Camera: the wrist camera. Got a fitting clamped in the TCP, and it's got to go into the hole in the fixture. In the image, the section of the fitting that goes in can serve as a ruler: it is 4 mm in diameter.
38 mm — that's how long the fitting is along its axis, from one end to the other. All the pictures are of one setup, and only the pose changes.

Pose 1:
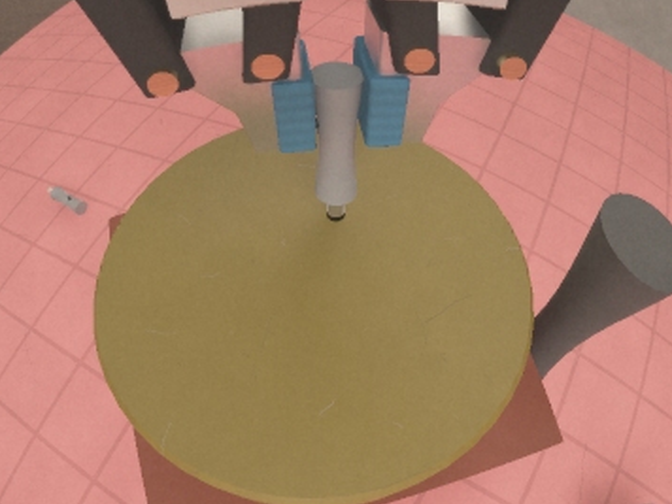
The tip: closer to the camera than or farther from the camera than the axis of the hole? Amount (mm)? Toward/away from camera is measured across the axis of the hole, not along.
0 mm

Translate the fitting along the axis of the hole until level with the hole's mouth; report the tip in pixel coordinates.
(335, 214)

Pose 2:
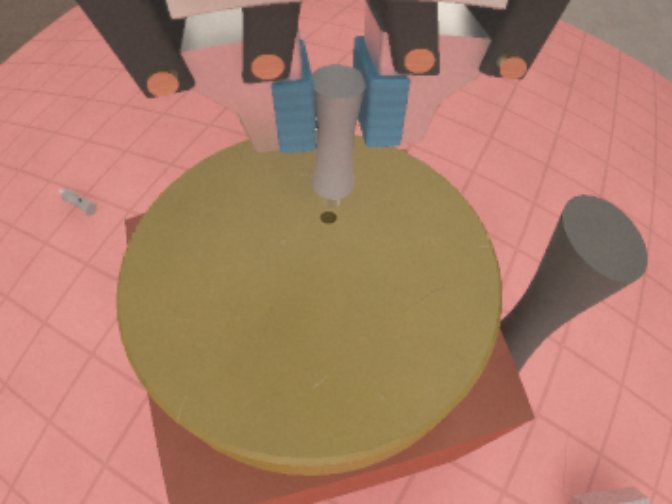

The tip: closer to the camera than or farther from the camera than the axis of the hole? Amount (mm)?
closer, 6 mm

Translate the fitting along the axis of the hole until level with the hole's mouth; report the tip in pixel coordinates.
(331, 236)

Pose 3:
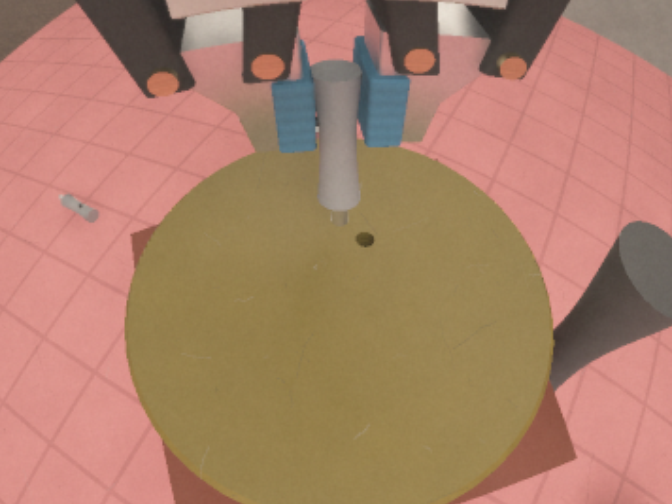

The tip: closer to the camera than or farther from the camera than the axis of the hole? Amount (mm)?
0 mm

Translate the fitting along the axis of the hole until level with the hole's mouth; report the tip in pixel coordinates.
(338, 236)

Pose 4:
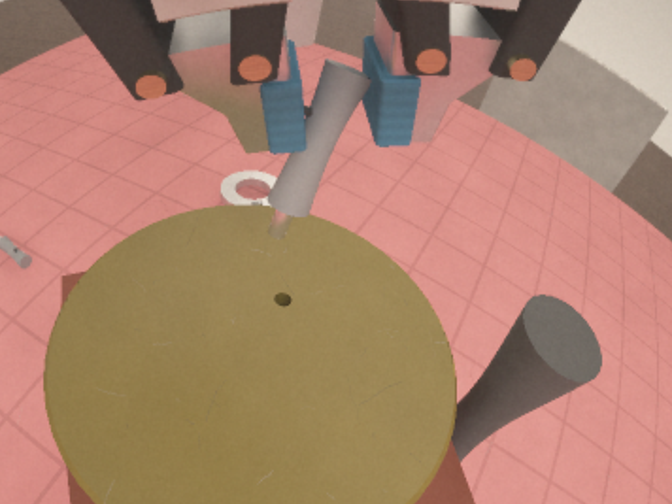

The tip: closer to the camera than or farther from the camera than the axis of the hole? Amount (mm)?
closer, 1 mm

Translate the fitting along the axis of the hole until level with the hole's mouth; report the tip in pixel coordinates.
(265, 300)

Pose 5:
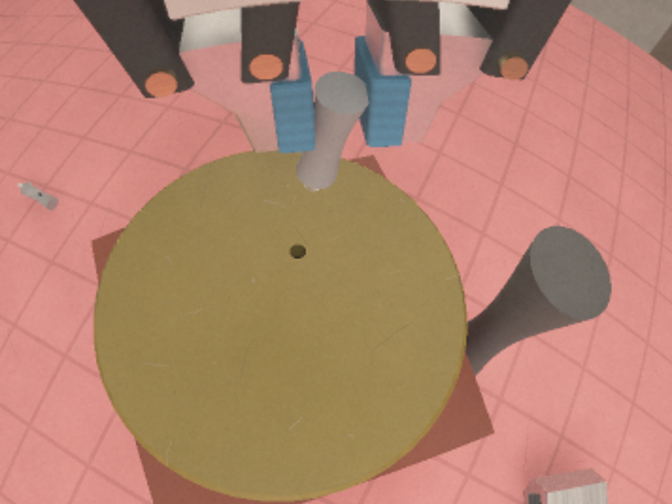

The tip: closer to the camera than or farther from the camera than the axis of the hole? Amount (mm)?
farther, 8 mm

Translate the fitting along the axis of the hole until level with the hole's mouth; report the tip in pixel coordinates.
(309, 225)

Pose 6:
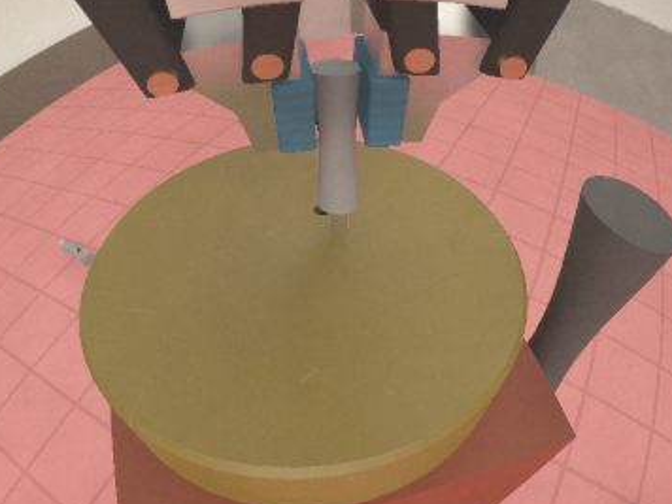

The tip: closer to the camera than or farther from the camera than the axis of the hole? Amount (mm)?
closer, 9 mm

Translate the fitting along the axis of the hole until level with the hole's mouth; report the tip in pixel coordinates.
(339, 233)

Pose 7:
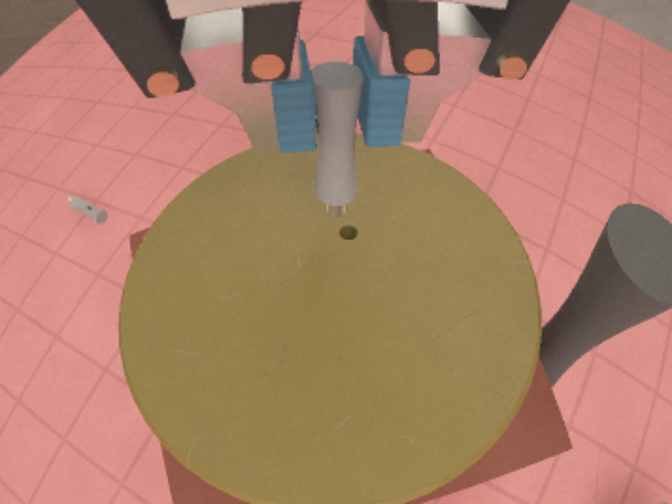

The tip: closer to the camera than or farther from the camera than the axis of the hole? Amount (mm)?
farther, 2 mm

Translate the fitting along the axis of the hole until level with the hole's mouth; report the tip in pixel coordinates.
(336, 227)

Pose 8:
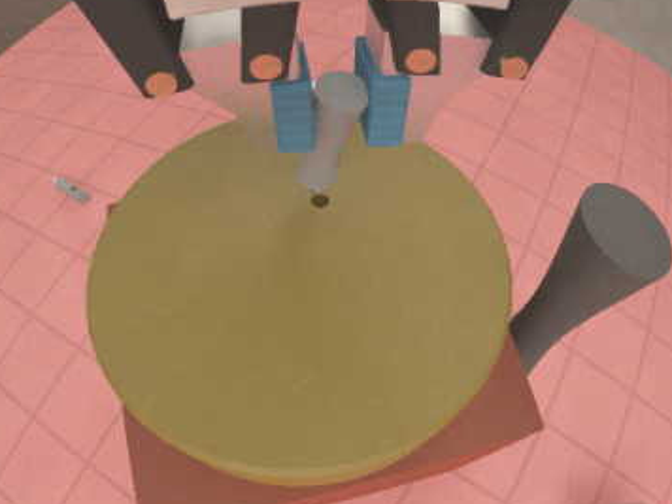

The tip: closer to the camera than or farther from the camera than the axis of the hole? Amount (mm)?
farther, 2 mm

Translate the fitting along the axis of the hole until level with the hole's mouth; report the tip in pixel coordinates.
(312, 195)
